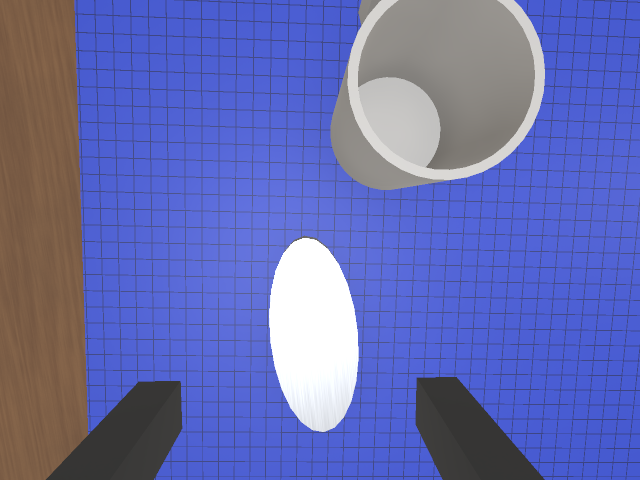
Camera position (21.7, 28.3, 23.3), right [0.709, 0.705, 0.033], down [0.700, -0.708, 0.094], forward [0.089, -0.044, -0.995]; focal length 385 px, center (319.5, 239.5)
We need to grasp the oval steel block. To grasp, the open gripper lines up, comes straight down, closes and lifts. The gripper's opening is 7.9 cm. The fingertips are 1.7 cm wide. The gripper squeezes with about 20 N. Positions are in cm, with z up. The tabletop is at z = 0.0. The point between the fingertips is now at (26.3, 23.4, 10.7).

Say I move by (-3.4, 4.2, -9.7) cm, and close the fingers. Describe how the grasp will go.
A finger catches its edge, and pushes it aside.

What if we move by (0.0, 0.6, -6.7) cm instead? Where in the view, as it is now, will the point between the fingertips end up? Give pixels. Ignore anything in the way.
(311, 325)

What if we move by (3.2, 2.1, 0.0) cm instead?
(408, 421)
